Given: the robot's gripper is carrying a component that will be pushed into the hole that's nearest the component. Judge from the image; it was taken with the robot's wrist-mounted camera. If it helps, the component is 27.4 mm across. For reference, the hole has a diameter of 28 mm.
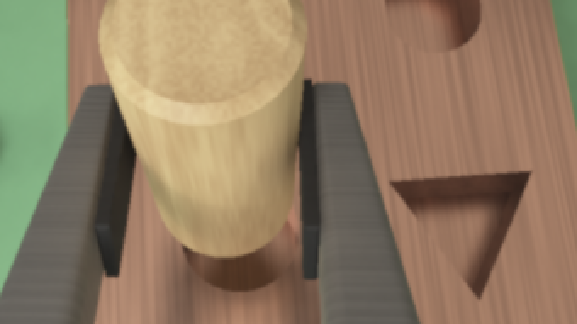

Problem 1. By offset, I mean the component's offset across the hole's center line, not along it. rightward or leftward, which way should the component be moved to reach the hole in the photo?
rightward

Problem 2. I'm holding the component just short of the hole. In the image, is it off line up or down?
up

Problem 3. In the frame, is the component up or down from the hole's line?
It's up from the line in the frame.

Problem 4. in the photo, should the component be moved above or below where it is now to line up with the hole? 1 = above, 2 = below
2

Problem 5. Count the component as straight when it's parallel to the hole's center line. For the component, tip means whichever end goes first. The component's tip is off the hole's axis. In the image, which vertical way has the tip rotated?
Down
